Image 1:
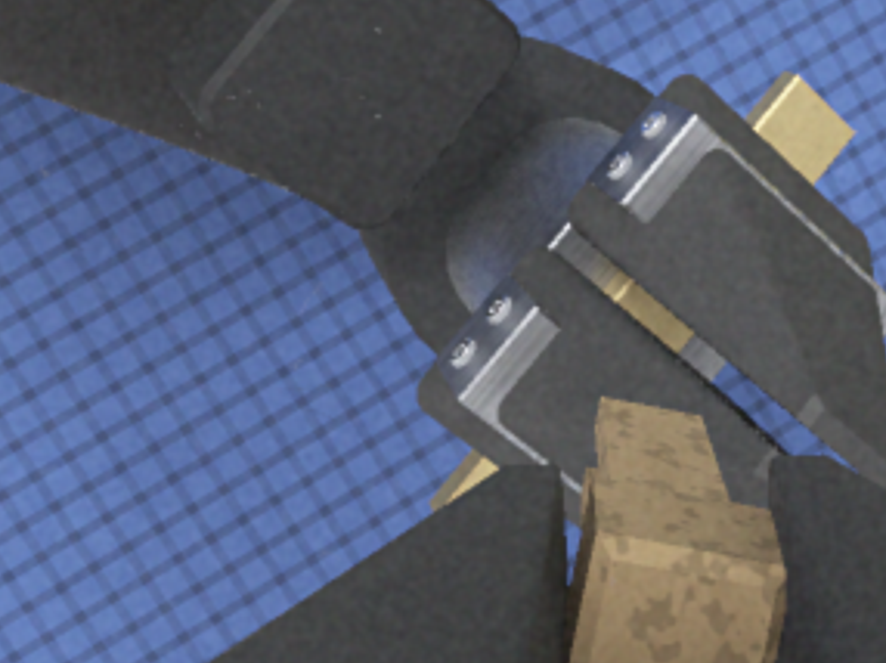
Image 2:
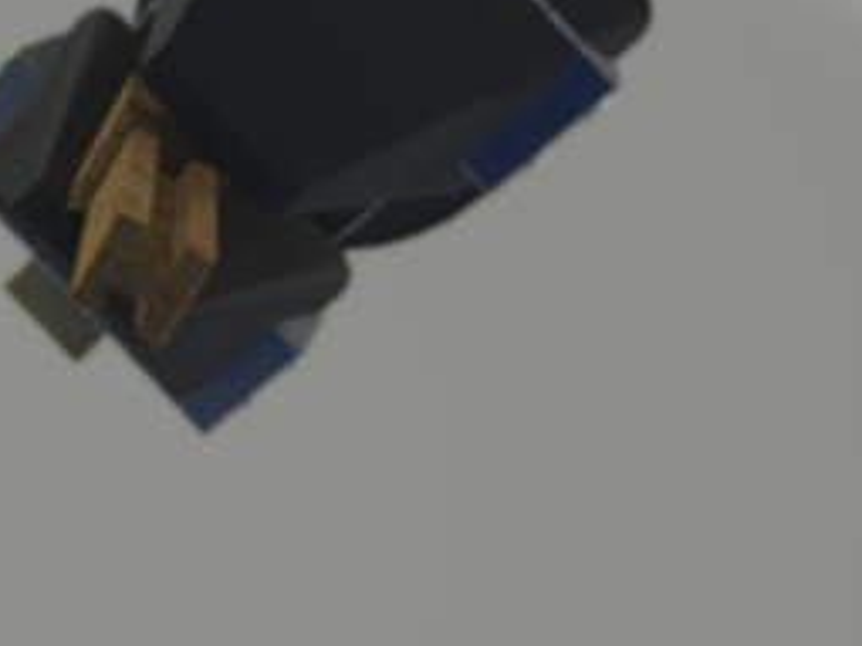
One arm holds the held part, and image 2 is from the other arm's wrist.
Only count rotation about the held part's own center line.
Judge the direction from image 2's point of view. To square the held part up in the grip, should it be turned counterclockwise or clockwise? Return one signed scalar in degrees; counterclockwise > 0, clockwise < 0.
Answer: -14

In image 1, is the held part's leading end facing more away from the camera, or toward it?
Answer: away

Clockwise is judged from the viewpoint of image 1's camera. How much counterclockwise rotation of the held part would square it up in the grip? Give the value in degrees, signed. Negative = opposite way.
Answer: 14

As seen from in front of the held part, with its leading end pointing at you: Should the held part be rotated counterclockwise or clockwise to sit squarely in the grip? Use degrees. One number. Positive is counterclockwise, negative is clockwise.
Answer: -14

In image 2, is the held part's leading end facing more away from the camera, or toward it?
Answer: toward
